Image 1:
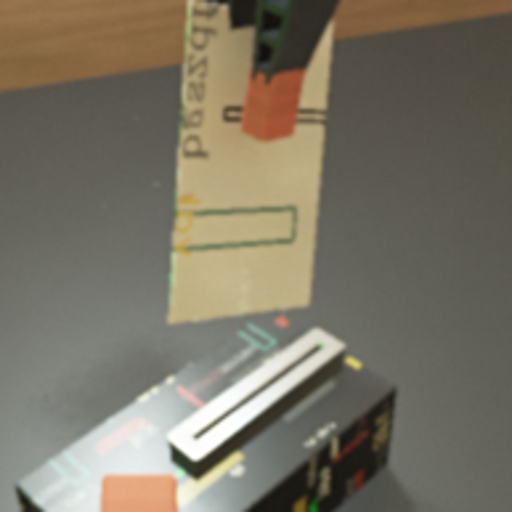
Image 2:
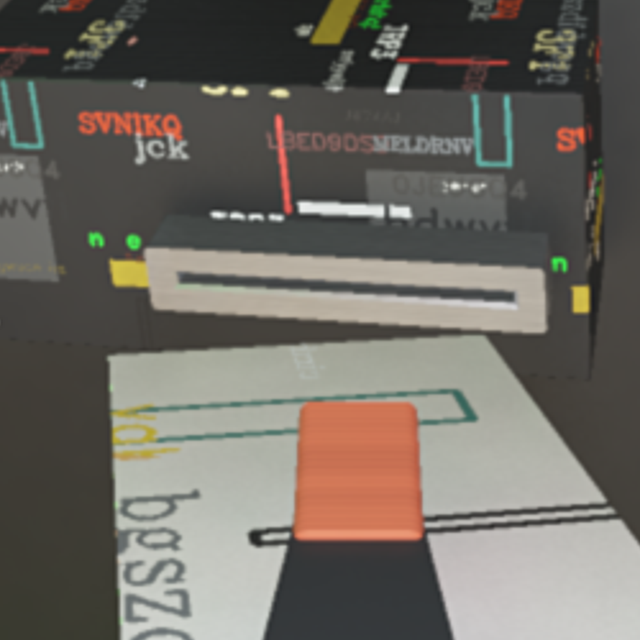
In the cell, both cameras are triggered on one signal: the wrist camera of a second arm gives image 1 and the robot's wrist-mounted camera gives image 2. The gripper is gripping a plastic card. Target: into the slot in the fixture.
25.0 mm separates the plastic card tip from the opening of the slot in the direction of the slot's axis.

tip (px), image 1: (242, 314)
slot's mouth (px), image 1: (260, 389)
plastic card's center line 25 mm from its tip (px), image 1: (249, 228)
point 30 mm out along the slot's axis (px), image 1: (260, 312)
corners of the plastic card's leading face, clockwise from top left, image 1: (172, 322), (303, 305), (305, 306), (174, 323)
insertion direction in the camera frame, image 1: [0.07, 0.81, 0.58]
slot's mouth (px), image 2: (340, 289)
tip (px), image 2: (300, 347)
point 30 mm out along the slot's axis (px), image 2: (295, 411)
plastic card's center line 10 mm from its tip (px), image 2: (310, 372)
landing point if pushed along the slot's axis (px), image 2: (338, 250)
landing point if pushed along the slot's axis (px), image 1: (242, 376)
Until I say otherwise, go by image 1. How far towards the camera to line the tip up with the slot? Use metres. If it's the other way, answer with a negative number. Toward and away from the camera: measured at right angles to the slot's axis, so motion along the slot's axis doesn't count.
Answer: 0.0052
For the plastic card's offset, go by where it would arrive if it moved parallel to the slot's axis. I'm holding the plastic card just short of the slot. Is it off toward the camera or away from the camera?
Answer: It's off away from the camera.
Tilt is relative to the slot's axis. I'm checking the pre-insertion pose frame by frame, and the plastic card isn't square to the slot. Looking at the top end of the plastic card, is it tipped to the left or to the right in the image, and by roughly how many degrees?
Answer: To the right, about 4°
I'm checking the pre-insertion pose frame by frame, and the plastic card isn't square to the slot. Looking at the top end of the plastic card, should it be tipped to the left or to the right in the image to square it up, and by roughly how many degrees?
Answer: To the left, about 4°
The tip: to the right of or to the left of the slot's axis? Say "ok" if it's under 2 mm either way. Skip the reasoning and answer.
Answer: left
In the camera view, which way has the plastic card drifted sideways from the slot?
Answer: To the left
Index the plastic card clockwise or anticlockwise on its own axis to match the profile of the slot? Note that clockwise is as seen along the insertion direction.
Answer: anticlockwise
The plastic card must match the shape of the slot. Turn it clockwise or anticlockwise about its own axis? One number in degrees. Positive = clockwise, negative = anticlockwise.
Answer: -4
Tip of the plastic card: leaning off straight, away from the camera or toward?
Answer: Toward
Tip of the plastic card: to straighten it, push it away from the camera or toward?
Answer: Away
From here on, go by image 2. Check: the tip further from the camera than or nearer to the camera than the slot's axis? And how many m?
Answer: 0.0068 m nearer
